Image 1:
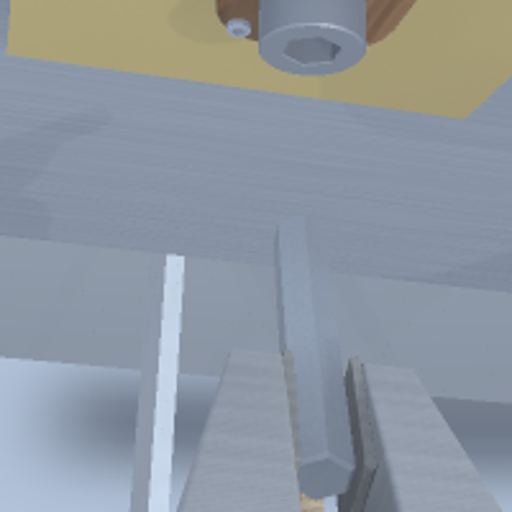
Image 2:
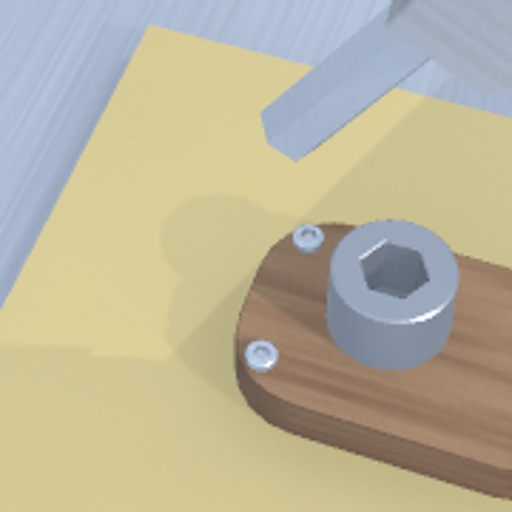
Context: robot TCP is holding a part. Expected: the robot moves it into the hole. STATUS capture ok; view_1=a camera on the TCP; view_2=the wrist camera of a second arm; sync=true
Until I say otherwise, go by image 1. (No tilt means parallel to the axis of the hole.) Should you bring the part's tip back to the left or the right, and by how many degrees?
The right, 4°
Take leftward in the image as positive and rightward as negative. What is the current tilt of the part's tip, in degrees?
4°
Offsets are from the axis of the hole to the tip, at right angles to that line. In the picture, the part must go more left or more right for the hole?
More right
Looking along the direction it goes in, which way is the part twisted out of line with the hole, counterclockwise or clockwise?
It's twisted 5° counterclockwise out of line.
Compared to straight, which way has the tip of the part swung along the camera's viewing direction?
Away from the camera
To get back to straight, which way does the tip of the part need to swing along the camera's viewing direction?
Toward the camera
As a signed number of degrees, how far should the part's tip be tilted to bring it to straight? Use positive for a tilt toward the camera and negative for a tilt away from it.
+33°
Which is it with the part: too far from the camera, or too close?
Too far from the camera, 16.1 mm.
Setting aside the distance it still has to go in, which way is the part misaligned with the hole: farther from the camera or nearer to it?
Farther
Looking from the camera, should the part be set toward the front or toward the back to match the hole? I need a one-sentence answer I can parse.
It should be set toward the front.
